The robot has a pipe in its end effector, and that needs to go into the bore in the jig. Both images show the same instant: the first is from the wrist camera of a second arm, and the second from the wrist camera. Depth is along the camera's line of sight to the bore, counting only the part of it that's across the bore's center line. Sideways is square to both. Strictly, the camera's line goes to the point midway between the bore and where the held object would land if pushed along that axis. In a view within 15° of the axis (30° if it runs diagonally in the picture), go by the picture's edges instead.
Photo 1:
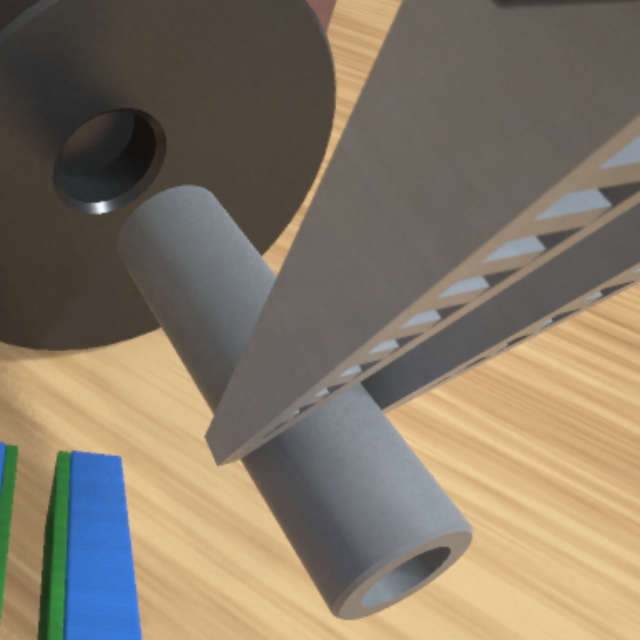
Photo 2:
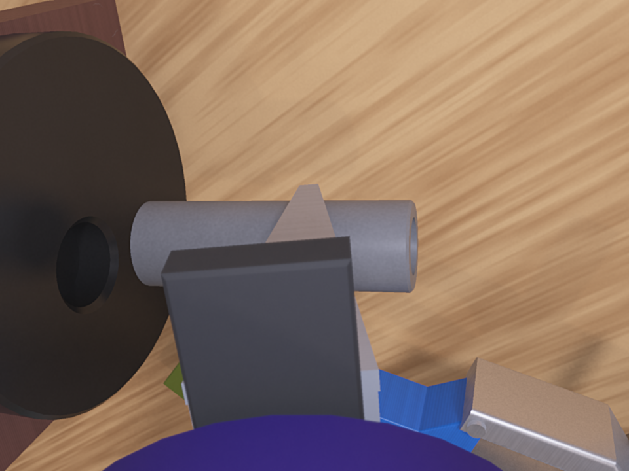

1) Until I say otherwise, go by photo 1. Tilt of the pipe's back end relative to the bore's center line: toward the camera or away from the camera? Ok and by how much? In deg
away, 4°
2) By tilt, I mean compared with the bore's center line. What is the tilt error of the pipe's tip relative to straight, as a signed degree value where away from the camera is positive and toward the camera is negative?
-4°
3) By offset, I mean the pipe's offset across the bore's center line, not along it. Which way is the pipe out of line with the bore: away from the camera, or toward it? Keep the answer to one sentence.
It is out of line away from the camera.
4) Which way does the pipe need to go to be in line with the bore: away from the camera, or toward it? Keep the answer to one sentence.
It needs to go toward the camera.
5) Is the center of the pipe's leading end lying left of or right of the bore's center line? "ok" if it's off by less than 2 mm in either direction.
ok
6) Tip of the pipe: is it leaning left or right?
Right.
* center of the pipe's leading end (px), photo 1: [168, 228]
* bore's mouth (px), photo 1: [110, 162]
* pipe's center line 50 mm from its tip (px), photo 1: [313, 441]
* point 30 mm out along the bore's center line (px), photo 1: [178, 248]
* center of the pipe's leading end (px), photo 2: [151, 243]
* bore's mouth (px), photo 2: [89, 265]
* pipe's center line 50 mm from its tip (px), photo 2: [329, 245]
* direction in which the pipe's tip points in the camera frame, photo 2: [-0.97, -0.01, 0.25]
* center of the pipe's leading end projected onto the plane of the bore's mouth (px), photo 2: [95, 239]
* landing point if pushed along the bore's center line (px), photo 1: [128, 179]
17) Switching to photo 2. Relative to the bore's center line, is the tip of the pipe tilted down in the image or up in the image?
down
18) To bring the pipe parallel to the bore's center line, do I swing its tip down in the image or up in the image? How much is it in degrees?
up, 3°
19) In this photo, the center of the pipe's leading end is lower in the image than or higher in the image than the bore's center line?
higher
